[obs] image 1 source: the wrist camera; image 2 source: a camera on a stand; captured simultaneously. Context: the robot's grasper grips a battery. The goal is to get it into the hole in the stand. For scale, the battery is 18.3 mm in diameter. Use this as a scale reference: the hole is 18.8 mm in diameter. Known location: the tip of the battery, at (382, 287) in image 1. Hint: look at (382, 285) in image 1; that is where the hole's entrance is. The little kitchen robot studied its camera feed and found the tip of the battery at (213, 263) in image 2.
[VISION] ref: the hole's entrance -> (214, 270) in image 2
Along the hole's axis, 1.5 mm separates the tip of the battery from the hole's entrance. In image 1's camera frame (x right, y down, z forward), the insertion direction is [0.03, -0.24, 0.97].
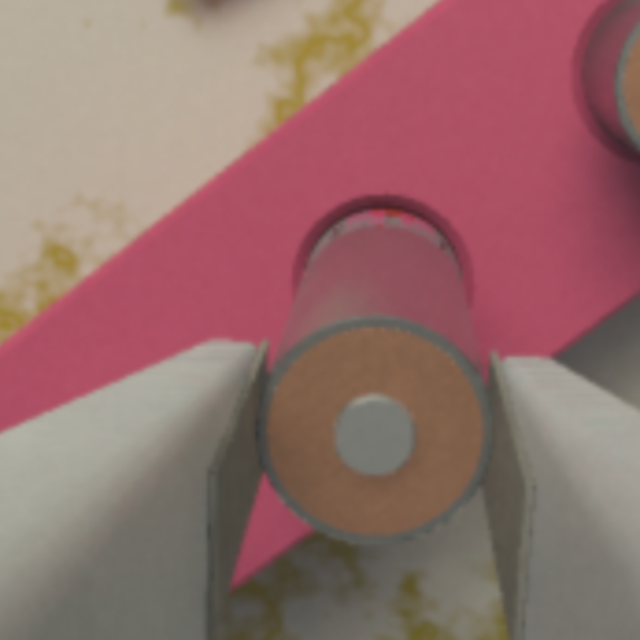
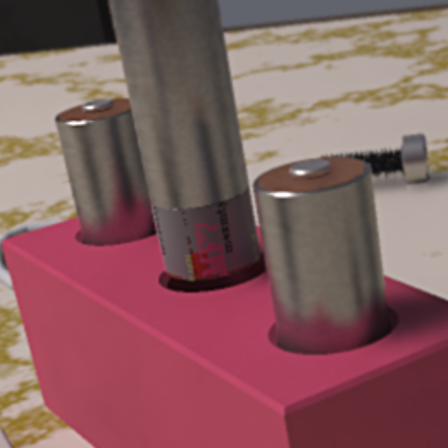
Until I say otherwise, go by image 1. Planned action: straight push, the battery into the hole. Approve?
Yes. It's lined up and straight, so push it straight in.
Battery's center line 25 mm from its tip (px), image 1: (380, 329)
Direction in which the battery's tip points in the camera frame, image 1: [0.03, -0.24, 0.97]
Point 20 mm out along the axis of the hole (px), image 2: (195, 166)
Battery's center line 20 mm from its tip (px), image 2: (193, 158)
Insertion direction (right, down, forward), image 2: [0.14, 0.88, 0.45]
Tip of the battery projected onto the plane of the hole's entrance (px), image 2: (214, 270)
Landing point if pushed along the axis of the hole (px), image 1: (382, 285)
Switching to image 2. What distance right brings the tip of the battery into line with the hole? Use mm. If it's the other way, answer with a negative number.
0.0
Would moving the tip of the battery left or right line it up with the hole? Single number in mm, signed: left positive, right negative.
0.0
